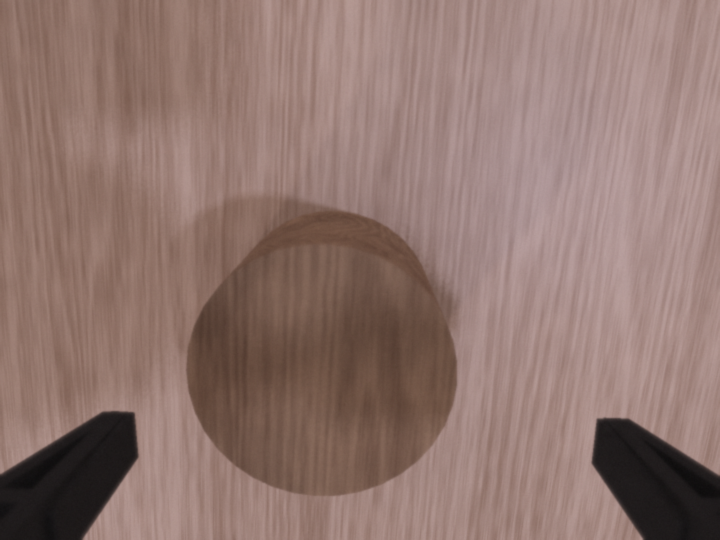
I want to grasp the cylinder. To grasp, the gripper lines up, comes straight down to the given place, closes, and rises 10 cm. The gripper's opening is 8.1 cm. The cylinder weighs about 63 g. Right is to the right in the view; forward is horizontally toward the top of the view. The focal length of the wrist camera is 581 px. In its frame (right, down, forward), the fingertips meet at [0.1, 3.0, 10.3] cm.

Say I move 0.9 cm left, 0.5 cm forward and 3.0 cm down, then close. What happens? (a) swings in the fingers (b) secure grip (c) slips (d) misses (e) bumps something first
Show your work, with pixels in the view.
Open fingertips: [145, 345] and [504, 350]
Their height above the table: 3.0 cm
Way in: clear.
The fingers overlap it by 1.5 cm from their tips.
Width at the pads: 5.3 cm
Once gripped, the pads press on it head-on.
Weight: about 63 g
Center of mass: [328, 337], 0.0 cm horizontally from the middle of where it's gripped
The pads can hold that.
Answer: b
